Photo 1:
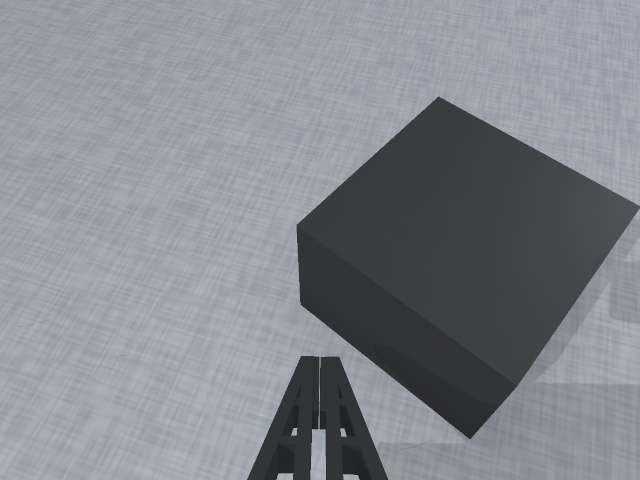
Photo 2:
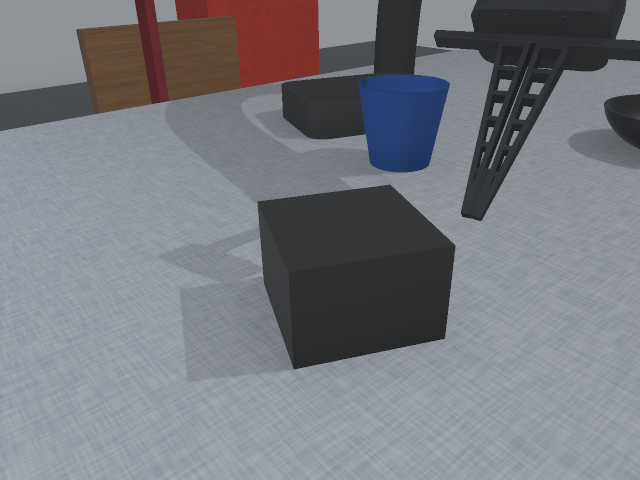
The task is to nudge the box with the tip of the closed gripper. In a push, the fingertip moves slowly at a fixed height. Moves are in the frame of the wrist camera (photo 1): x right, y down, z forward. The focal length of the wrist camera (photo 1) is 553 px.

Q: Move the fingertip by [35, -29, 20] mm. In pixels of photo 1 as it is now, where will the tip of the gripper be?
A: [424, 265]

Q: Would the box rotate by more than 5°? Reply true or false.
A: false

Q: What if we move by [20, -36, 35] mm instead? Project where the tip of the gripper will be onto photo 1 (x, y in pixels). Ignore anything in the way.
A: [374, 244]

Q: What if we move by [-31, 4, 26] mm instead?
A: [232, 360]

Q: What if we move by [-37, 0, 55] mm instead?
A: [227, 333]

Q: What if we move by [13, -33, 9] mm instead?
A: [359, 254]
